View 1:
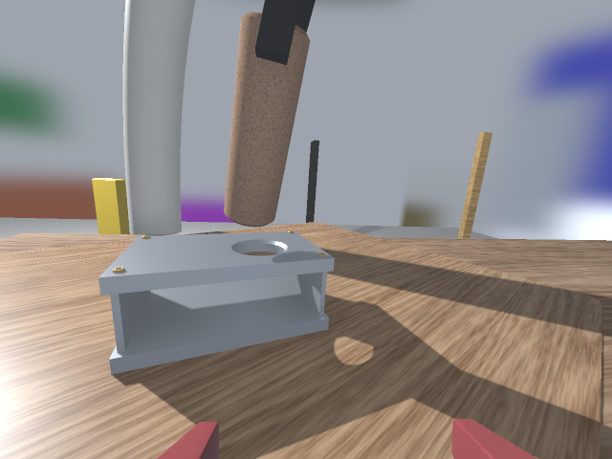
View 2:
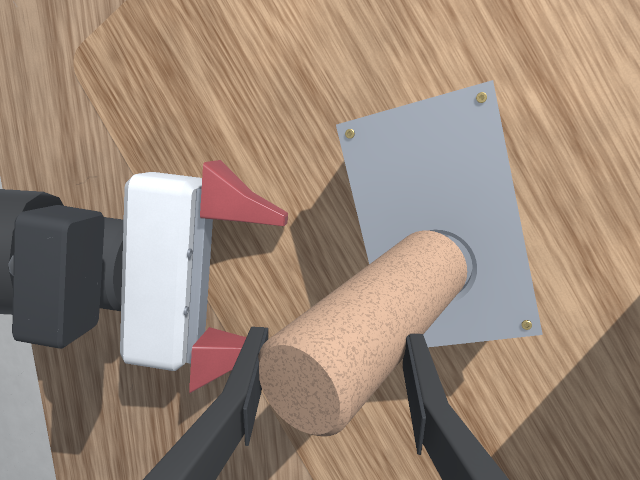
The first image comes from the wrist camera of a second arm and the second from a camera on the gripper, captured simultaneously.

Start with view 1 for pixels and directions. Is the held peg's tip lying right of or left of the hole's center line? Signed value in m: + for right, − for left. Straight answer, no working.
-0.007

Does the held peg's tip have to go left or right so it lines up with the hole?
right

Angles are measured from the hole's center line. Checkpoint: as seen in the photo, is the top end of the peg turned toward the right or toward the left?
right

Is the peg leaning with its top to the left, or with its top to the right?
Top to the right

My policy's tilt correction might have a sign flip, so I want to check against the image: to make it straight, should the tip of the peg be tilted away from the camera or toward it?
The tip should be tilted toward the camera.
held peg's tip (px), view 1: [249, 216]
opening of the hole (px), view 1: [260, 246]
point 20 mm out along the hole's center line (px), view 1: [261, 215]
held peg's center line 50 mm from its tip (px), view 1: [262, 129]
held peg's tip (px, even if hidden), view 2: [431, 264]
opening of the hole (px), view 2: [436, 267]
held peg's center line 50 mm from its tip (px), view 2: [374, 318]
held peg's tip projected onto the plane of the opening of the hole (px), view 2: [436, 253]
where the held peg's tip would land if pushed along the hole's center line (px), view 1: [249, 246]
